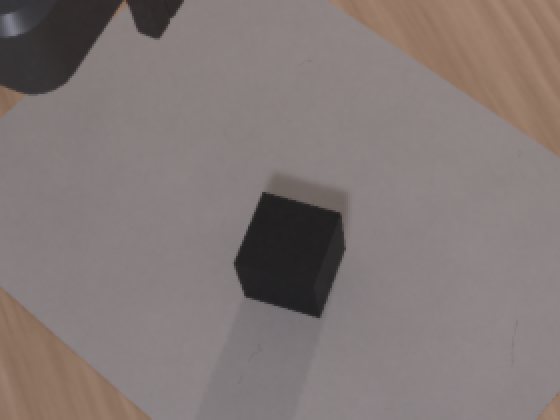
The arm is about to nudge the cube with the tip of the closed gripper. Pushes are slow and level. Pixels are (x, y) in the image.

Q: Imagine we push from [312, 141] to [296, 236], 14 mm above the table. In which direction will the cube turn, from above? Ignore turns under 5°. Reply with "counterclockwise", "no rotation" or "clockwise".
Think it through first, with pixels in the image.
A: In the image, it goes mostly down.
The center of mass is at [291, 255]. Projected to the push's height, it's at [292, 260].
The push's line passes through the center of mass.
Pushing down, through the center of mass, slides it with almost no turn.
Answer: no rotation
